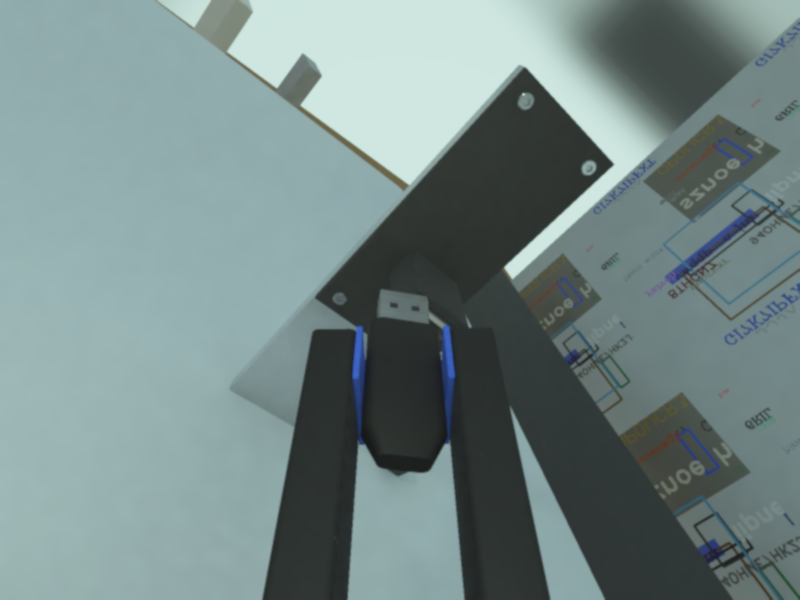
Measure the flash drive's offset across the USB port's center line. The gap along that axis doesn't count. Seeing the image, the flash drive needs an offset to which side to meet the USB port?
The right

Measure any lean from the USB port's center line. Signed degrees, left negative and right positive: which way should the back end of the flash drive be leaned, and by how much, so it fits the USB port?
+4°

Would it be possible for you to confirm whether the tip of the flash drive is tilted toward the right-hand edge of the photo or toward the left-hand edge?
It is tilted toward the right-hand edge.

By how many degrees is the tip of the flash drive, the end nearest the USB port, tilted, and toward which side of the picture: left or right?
4° to the right

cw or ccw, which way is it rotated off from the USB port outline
ccw

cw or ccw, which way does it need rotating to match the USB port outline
cw

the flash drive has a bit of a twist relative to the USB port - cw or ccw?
ccw

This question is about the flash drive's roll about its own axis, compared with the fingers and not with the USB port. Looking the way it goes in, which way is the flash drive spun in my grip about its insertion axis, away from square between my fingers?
Clockwise

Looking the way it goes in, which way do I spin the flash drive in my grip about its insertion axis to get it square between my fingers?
Counterclockwise

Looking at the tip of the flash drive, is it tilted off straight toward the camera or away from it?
Toward

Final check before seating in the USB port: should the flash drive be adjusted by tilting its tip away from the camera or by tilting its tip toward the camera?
It should be adjusted by tilting its tip 9° away from the camera.

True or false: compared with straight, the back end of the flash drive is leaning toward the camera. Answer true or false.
false

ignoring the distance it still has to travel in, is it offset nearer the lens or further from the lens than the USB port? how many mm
nearer the lens, 8.5 mm
